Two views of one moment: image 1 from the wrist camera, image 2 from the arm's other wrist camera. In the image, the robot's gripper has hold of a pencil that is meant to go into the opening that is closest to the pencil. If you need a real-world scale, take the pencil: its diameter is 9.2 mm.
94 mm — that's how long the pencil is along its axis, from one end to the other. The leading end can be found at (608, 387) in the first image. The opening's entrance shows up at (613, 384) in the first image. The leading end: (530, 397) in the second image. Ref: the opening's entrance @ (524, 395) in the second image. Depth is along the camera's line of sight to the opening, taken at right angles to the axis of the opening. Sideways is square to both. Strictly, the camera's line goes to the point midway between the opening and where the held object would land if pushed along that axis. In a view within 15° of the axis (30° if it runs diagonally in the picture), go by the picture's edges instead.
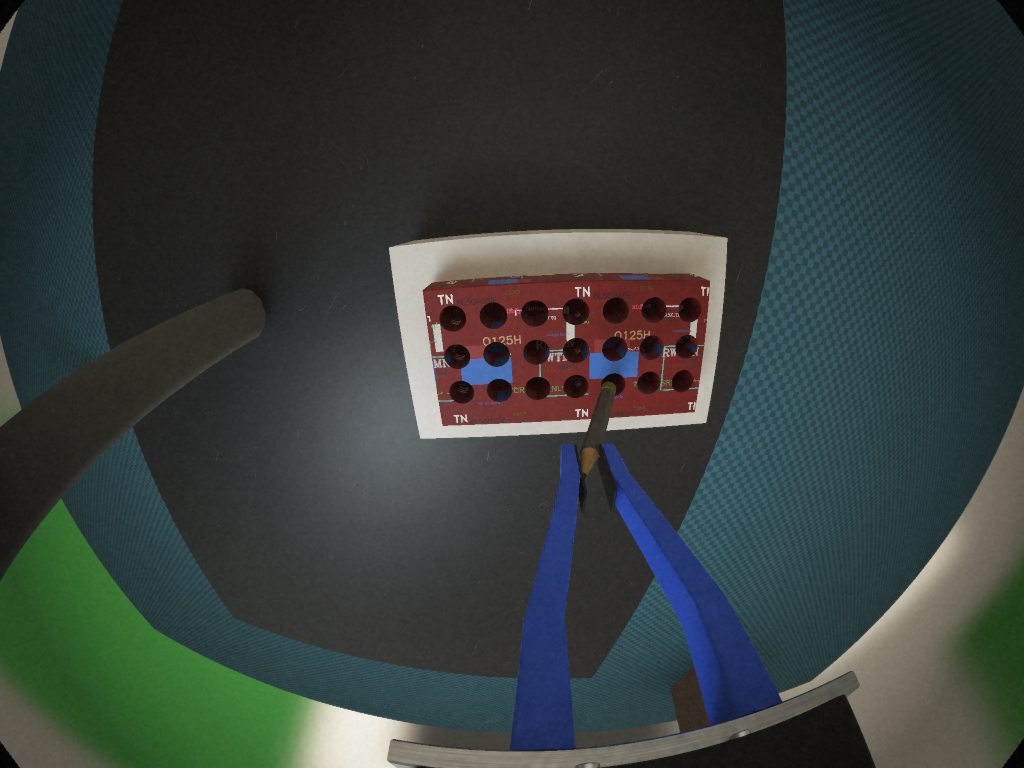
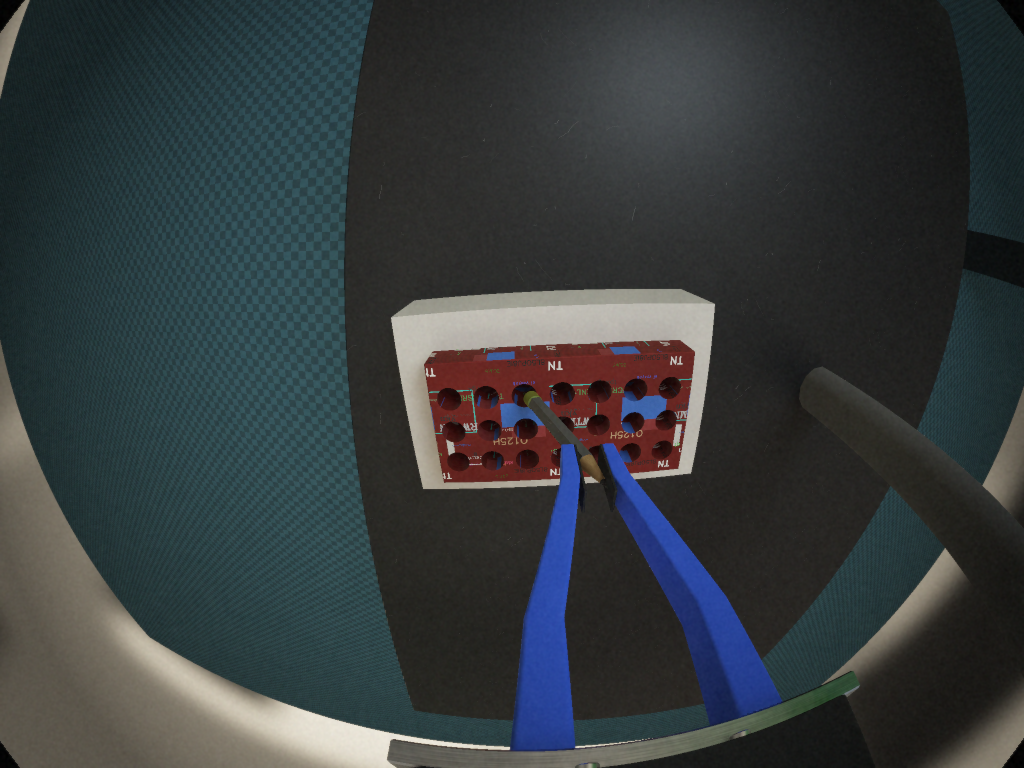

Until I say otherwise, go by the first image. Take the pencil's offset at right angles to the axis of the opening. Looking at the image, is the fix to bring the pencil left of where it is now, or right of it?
The fix is to bring it right.
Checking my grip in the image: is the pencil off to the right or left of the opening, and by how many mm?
Left, 3 mm
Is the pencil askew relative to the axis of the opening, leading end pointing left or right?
right
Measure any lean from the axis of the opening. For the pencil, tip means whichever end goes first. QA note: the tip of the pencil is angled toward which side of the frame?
Right
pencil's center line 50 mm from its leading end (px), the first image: (597, 428)
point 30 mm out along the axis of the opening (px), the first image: (625, 407)
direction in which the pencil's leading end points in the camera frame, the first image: [0.33, -0.40, 0.85]
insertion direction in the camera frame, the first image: [0.02, -0.42, 0.91]
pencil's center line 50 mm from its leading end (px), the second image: (564, 437)
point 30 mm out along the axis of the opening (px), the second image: (525, 418)
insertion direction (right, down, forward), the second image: [0.02, -0.39, 0.92]
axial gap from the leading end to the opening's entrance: 3 mm
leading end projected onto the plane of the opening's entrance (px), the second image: (530, 395)
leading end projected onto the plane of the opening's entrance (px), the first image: (607, 385)
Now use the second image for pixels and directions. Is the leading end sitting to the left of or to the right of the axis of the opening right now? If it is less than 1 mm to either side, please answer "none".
right
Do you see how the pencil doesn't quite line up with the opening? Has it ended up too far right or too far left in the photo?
It's ended up too far right.
